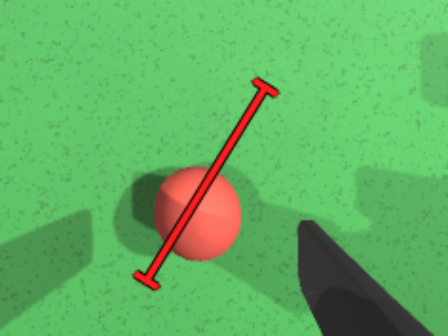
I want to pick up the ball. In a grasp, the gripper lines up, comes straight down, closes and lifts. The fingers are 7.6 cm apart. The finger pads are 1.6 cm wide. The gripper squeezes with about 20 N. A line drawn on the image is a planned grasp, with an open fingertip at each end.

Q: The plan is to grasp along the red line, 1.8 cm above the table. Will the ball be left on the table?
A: No.
